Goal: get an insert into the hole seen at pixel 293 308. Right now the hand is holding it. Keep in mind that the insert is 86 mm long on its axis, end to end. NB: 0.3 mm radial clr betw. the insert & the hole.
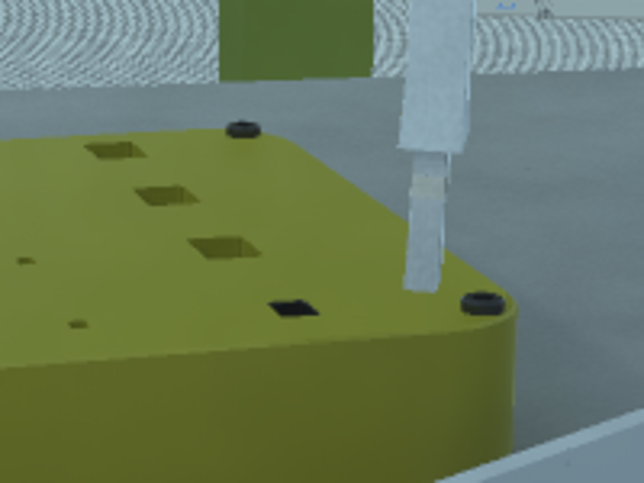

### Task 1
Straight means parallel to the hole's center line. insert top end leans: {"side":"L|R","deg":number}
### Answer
{"side":"R","deg":2.9}
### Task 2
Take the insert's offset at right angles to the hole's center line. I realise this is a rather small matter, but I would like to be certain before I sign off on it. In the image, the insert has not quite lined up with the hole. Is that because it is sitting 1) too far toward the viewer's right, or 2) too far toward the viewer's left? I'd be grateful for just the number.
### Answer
1
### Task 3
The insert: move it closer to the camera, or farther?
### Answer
Farther
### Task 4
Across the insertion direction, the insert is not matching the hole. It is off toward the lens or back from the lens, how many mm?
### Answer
Toward the lens, 17.0 mm.
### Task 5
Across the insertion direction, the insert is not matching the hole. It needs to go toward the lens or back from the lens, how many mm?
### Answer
Back from the lens, 17.0 mm.
